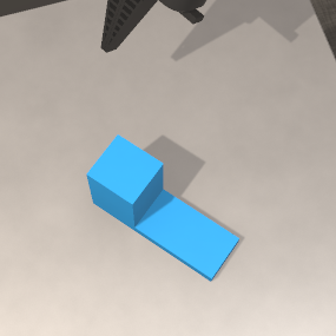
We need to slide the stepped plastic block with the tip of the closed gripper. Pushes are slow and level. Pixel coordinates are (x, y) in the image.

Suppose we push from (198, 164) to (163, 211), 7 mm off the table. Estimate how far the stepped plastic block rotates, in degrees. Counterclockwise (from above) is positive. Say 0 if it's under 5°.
-22

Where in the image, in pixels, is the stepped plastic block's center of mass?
(139, 194)

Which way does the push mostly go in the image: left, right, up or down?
down
